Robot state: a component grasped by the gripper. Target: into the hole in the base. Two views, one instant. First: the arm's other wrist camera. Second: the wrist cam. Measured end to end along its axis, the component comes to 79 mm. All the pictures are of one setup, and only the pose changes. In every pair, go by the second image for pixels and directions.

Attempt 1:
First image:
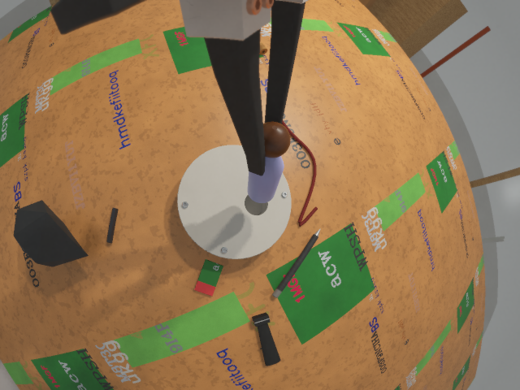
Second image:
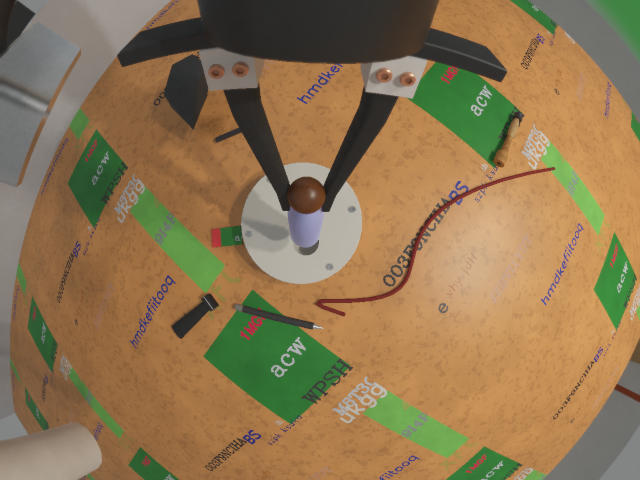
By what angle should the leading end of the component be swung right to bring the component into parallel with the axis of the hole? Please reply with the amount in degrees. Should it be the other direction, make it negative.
8
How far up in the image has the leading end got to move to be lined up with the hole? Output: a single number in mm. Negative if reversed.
-6.5
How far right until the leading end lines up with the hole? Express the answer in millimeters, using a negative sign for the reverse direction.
-3.6
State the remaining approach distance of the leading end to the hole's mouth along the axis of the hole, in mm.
Can't tell exactly from this far: probably 18 to 44 mm. A closer look would help.

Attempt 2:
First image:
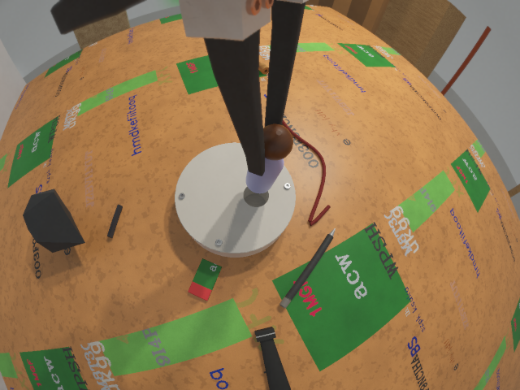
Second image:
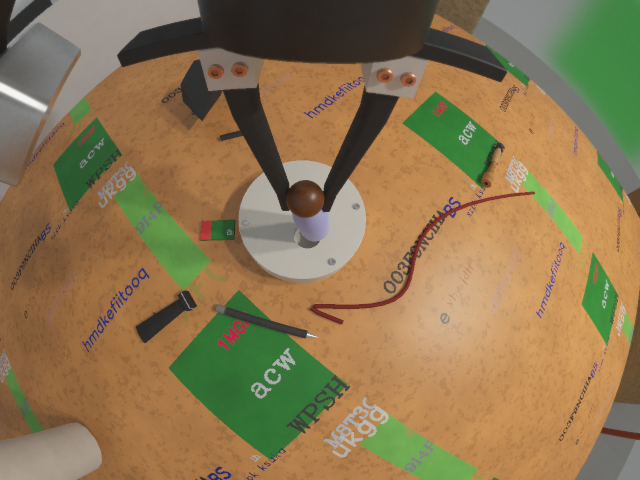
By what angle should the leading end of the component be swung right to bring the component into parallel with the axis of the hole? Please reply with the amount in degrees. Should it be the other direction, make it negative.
-7
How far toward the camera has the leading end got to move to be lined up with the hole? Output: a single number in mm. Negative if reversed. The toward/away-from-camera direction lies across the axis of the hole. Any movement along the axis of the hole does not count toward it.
1.4
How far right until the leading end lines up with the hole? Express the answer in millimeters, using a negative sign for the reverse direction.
-5.5
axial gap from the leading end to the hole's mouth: 18.5 mm

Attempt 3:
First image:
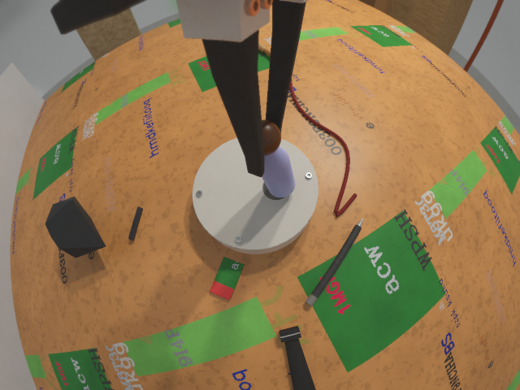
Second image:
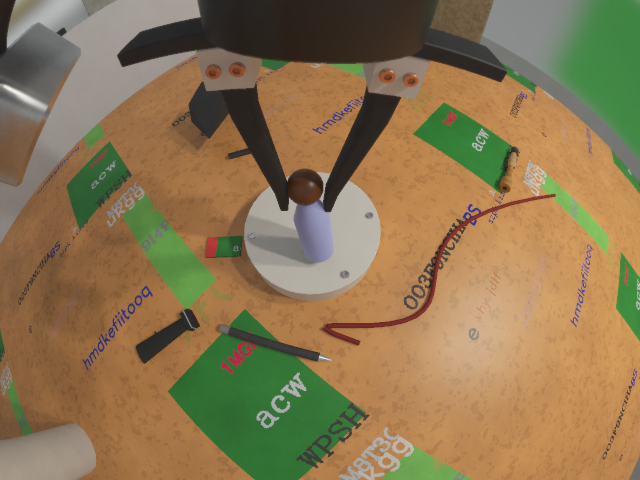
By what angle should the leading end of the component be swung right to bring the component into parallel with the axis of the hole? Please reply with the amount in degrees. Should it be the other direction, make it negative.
-5
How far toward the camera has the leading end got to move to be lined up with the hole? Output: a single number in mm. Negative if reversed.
-4.8
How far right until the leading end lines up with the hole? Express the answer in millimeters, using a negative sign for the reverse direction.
-0.9
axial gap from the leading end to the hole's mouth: 6.4 mm
